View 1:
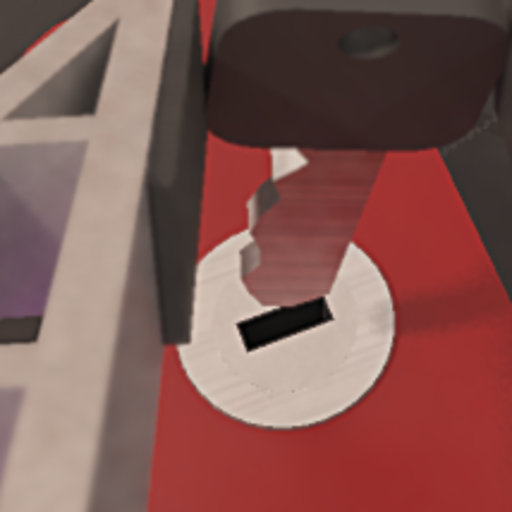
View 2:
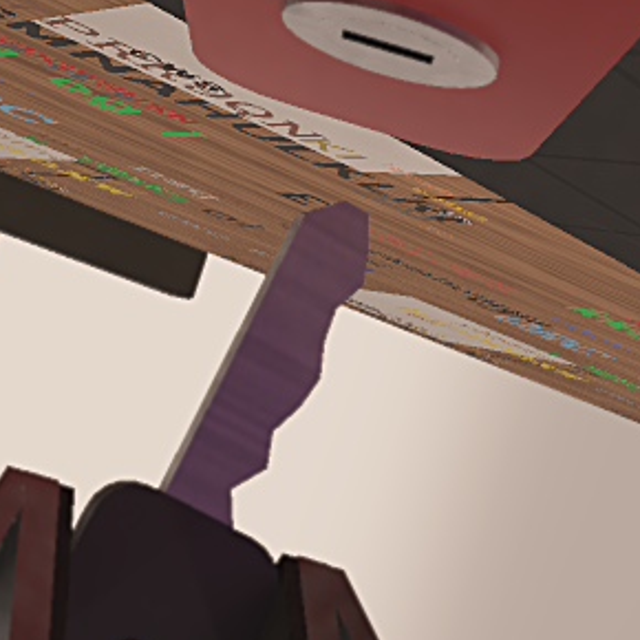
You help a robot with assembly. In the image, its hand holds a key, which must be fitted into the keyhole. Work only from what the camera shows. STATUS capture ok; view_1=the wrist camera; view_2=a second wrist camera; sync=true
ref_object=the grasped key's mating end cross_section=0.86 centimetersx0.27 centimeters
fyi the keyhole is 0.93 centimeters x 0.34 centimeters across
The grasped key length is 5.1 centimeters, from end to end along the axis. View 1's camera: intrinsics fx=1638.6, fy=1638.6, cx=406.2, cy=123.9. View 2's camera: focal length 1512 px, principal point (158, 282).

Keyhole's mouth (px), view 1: (285, 321)
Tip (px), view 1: (276, 292)
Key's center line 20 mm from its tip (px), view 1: (307, 197)
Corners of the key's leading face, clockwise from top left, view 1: (261, 278), (290, 278), (291, 306), (262, 306)
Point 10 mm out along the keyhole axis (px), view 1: (281, 282)
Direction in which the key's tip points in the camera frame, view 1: [-0.19, 0.46, 0.87]
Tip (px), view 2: (352, 208)
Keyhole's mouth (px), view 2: (387, 46)
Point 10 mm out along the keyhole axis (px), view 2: (357, 142)
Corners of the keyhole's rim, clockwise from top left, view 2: (343, 28), (435, 55), (431, 64), (341, 37)
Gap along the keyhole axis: 17.0 mm
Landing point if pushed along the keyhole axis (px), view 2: (405, 41)
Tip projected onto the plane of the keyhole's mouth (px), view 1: (283, 359)
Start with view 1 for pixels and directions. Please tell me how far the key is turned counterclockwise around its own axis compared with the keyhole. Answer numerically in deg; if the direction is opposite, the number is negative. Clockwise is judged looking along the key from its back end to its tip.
-18
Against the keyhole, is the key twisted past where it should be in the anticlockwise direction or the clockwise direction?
clockwise
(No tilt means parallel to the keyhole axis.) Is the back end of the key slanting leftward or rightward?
It slants rightward.
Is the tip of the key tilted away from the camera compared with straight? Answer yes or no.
yes
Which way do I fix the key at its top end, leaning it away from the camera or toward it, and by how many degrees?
Away from the camera, 2°
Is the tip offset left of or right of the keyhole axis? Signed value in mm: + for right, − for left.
-0.5
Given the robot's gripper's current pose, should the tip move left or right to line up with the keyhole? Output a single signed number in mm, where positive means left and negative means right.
-0.5
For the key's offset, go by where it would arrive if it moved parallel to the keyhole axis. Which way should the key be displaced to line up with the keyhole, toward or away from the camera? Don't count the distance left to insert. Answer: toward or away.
away
